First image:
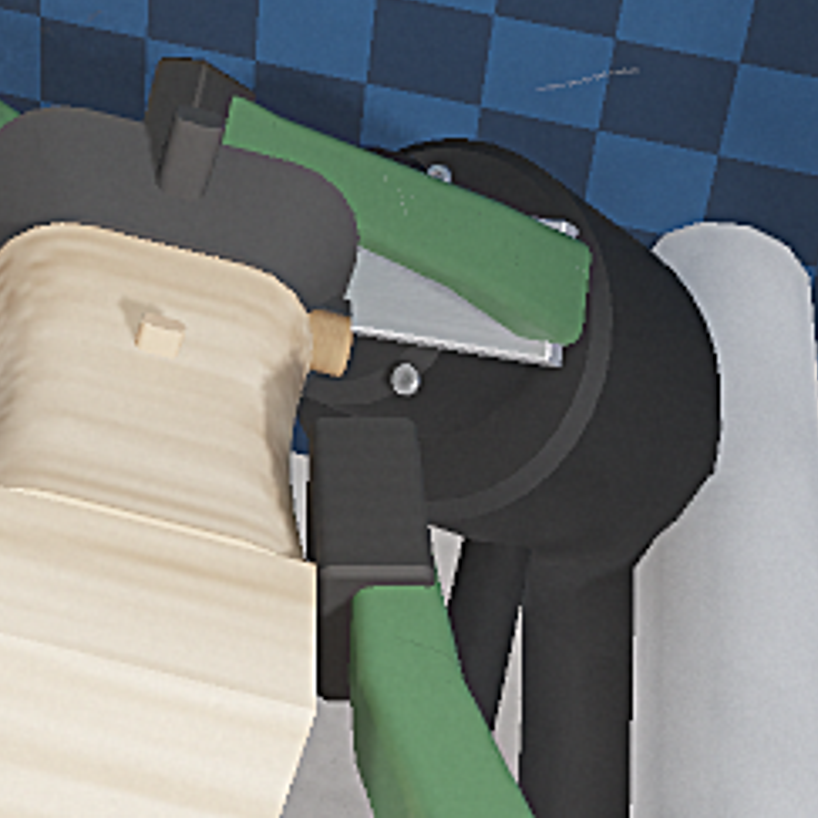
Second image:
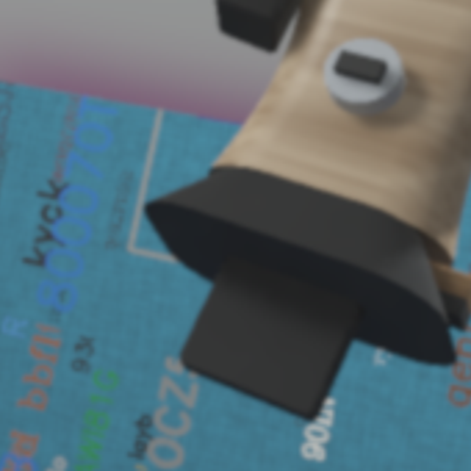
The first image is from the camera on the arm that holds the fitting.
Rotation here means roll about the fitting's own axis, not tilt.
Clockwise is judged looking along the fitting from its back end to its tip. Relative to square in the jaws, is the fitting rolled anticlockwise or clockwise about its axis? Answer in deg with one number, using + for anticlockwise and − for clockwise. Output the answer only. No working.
-15
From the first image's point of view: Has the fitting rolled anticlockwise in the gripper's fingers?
No
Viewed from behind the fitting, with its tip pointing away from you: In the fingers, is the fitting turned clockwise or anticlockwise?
Clockwise
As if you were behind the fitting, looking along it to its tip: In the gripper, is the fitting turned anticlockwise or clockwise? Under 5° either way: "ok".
Clockwise
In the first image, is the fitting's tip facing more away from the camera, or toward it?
Away
